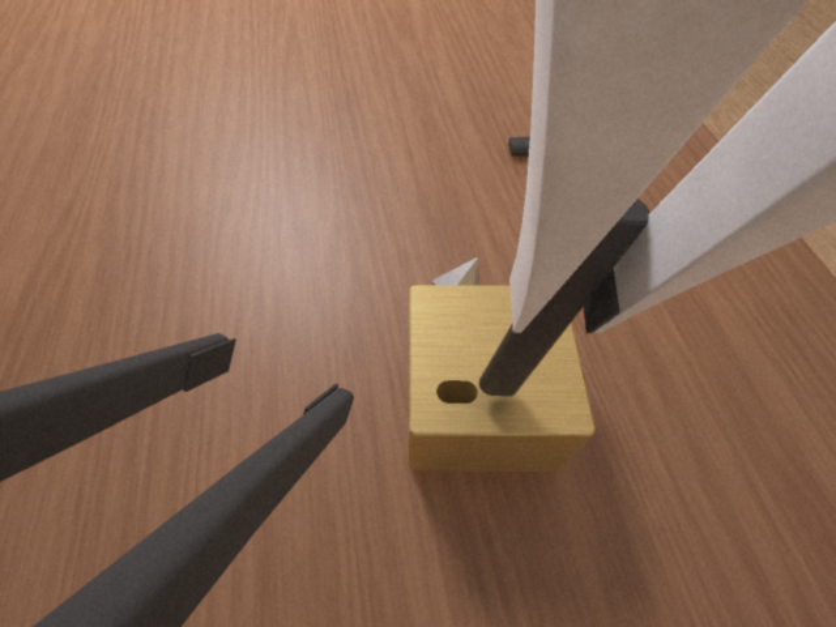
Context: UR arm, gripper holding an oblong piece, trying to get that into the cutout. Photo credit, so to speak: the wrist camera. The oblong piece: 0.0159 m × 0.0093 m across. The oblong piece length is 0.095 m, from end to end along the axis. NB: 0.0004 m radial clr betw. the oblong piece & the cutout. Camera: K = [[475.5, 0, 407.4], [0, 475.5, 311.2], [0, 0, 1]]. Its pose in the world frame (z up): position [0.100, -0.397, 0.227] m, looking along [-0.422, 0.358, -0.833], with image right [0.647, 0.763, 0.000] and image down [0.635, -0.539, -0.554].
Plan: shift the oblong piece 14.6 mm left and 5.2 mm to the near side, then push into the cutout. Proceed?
Not yet. Tilt the oblong piece's tail end 7° left and 3° to the near side, pivoting on its tip. Then make that move, and guide it straight in.
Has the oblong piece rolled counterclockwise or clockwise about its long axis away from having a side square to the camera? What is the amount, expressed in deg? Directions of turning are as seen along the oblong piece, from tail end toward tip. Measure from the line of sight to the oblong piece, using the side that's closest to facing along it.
Counterclockwise, 36°
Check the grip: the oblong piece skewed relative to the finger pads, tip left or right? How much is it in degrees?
Left, 8°
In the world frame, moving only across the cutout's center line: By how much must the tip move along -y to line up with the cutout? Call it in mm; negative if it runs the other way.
11.9
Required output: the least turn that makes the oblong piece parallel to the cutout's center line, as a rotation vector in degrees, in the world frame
[6, -5, 0]
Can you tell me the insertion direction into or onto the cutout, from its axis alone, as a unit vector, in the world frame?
[0.00, 0.00, -1.00]
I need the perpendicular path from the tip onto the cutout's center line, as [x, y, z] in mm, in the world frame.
[-9.9, -11.9, 0.0]
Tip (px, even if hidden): [497, 385]
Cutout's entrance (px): [457, 391]
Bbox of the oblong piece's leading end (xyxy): [479, 376, 515, 395]
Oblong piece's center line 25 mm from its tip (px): [518, 355]
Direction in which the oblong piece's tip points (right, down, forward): [-0.13, 0.55, 0.82]
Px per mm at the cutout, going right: 2.5
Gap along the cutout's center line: 5.7 mm
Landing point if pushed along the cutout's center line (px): [495, 391]
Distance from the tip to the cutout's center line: 15.5 mm
